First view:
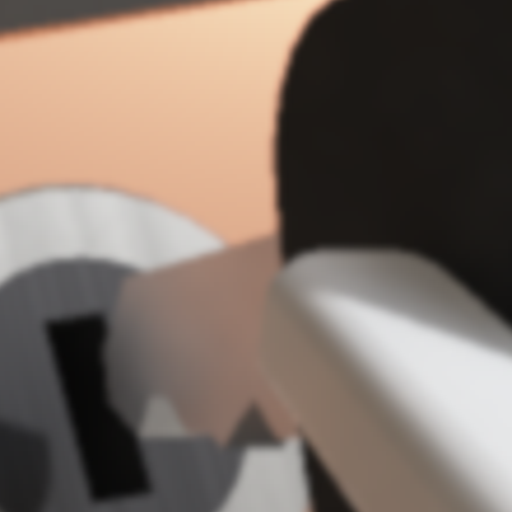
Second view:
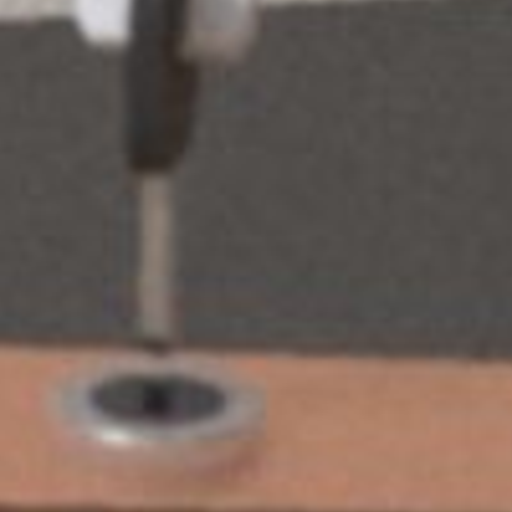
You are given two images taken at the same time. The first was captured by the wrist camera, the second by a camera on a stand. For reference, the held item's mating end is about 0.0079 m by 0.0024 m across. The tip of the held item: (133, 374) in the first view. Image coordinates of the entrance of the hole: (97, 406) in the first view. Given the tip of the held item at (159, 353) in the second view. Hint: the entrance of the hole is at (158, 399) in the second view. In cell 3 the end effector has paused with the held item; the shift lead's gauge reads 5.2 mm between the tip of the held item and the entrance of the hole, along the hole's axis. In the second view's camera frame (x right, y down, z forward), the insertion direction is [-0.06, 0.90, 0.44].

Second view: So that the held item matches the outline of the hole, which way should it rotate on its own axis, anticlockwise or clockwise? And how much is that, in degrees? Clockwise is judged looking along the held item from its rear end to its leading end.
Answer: Anticlockwise, 9.4 degrees
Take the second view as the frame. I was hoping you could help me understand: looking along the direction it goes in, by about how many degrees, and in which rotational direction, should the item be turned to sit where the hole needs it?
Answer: 9.4° counterclockwise
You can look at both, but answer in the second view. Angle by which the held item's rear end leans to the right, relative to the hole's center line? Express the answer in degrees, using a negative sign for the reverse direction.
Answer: -0.6
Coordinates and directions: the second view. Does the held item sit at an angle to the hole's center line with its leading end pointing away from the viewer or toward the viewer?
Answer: Toward
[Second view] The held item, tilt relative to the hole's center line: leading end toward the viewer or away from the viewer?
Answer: Toward
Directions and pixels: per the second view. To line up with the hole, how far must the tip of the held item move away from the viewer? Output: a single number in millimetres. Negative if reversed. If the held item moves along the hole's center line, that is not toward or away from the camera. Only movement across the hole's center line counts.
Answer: 1
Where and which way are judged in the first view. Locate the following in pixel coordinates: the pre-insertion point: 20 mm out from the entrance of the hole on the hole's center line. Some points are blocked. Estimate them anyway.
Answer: (274, 340)
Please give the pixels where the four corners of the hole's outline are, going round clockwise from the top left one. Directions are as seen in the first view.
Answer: (41, 321), (103, 311), (153, 493), (91, 504)
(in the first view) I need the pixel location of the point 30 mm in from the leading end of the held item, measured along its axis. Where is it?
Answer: (467, 301)
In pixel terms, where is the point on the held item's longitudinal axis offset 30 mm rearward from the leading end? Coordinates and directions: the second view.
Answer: (164, 53)
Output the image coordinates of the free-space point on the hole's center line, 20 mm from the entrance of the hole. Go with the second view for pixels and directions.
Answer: (163, 207)
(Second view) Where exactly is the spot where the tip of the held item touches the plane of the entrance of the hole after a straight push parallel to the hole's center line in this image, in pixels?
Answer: (158, 402)
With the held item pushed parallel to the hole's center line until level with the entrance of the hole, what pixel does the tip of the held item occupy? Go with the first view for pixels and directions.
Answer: (92, 391)
